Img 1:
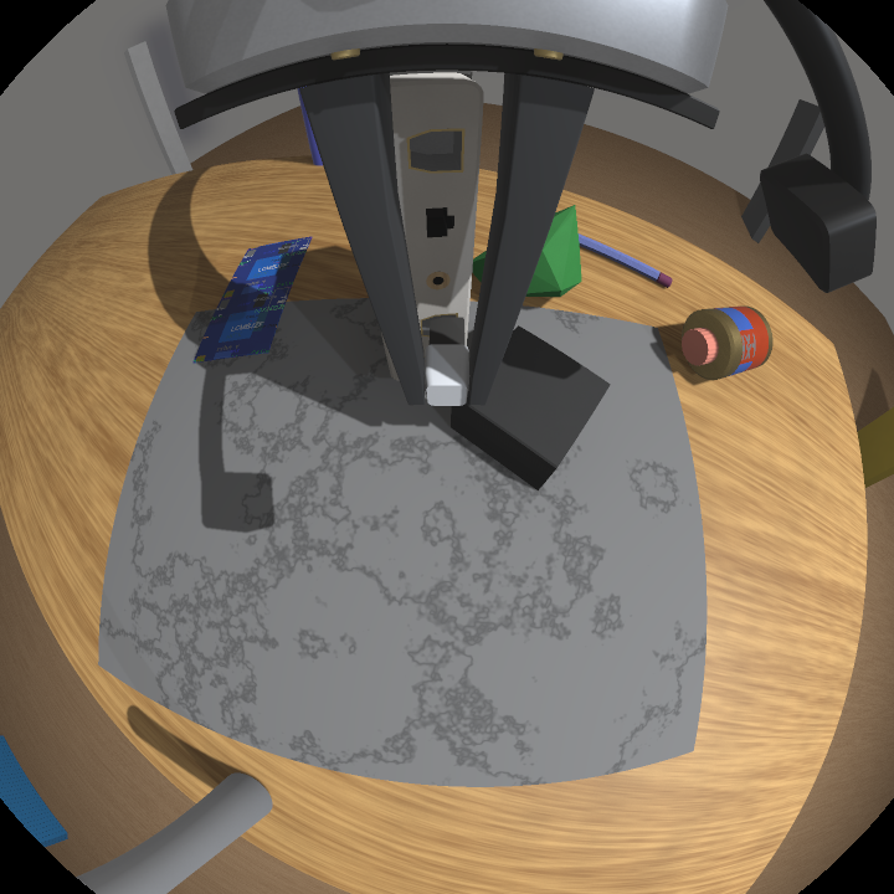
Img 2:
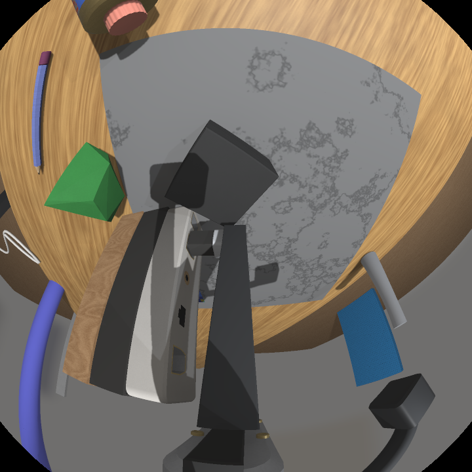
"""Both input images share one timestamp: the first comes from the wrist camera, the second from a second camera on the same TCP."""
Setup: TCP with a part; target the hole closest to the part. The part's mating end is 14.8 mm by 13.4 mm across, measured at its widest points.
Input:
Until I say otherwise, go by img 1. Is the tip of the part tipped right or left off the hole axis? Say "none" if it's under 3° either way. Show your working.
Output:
Tip at (447, 327)
30 mm back along its center line: (447, 379)
If it were straight, that would be at (455, 381)
The difference has a component of 8.5 px left
At about 2.49 px/mm, that's 8.5 / 2.49 = 3.4 mm
Its back end leans asin(3.4 / 30) = 7° that way, so its tip points right
=> Right
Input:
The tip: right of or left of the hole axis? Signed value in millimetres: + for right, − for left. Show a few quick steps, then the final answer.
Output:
Tip at (447, 327), hole at (439, 326)
Gap along the axis ≈ 1.3 mm
Pushed straight in, it lands at (446, 325)
Its miss has a component of 7.5 px right
Scale that way ≈ 2.21 px/mm
Offset = 7.5 / 2.21 = 3.4 mm
=> 3.4
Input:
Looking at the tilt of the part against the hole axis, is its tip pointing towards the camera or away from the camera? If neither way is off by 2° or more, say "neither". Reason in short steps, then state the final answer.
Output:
If it were straight, the part would be seen about 48° from end-on
It's seen about 43° from end-on
Its back end leans 48 - 43 = 5° towards the camera, so its tip points away from the camera
=> Away
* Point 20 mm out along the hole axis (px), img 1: (444, 360)
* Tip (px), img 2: (191, 244)
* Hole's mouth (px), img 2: (191, 247)
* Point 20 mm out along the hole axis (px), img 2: (216, 243)
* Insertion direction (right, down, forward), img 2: [-0.98, 0.16, 0.08]
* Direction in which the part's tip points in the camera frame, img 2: [-1.00, 0.02, 0.04]
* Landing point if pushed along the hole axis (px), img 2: (189, 244)
